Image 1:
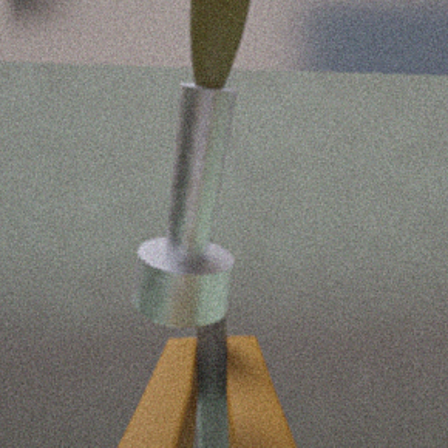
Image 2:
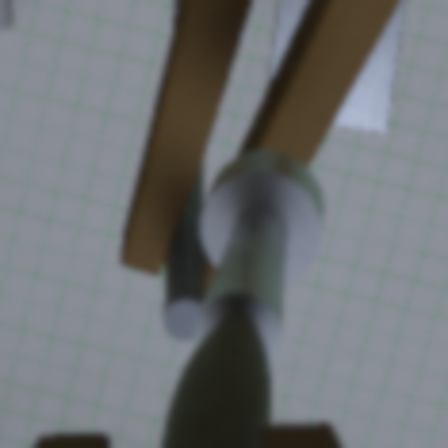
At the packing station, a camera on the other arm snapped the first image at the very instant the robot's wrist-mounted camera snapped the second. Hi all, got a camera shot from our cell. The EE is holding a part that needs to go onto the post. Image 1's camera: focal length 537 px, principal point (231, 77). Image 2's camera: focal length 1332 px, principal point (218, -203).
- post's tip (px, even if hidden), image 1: (209, 270)
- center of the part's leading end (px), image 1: (179, 303)
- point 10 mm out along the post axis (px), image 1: (208, 220)
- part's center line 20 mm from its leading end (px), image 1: (196, 182)
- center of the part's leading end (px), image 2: (266, 205)
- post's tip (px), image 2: (185, 320)
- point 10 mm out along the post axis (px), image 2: (184, 363)
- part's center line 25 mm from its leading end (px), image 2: (247, 290)
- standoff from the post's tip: 2 mm
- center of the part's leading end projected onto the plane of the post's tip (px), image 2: (265, 197)
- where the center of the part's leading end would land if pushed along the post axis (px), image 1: (180, 317)
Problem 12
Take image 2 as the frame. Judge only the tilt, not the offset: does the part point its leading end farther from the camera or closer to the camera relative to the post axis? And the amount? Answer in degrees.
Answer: 5 degrees farther
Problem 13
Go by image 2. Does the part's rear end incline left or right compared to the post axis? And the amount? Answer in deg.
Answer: 8 degrees left
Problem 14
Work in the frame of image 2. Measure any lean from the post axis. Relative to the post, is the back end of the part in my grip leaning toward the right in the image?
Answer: No
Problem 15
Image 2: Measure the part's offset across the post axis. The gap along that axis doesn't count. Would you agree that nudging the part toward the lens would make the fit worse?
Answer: Yes
